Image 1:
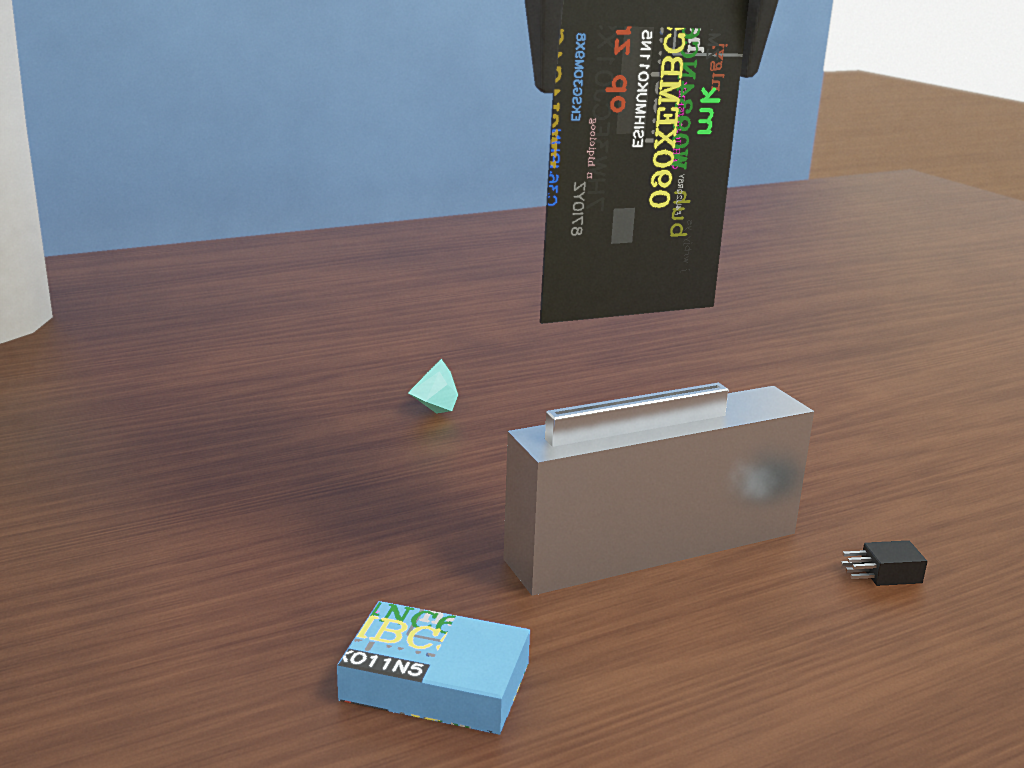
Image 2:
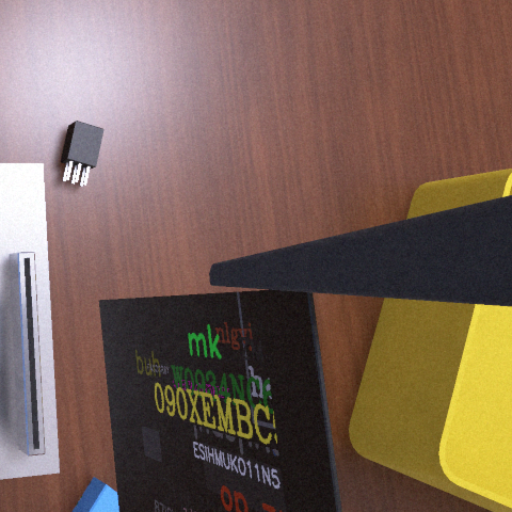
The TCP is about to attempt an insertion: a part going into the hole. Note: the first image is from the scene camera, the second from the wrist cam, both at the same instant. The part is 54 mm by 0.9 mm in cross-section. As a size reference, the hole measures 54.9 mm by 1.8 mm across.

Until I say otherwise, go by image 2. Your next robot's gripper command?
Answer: Tilt the part's back end 3 deg away from the viewer, pivoting on its leading end. Shift the part 0.75 cm toward the top of the picture and 1.36 cm toward the viewer. Then guide it straight in.
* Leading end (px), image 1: [629, 314]
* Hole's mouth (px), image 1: [640, 399]
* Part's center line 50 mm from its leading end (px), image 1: [646, 124]
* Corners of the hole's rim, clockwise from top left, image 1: [556, 411], [715, 385], [719, 387], [558, 414]
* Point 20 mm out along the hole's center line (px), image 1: [645, 335]
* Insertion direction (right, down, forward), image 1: [-0.03, 0.91, 0.40]
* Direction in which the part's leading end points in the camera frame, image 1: [-0.05, 0.94, 0.35]
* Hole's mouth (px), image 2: [31, 352]
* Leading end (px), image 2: [110, 407]
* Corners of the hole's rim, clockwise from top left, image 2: [23, 259], [29, 259], [39, 446], [33, 447]
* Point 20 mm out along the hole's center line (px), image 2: [55, 358]
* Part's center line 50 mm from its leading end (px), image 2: [208, 440]
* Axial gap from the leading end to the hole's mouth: 3.12 cm
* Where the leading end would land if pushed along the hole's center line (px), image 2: [66, 391]
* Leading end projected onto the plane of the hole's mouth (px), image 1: [621, 419]
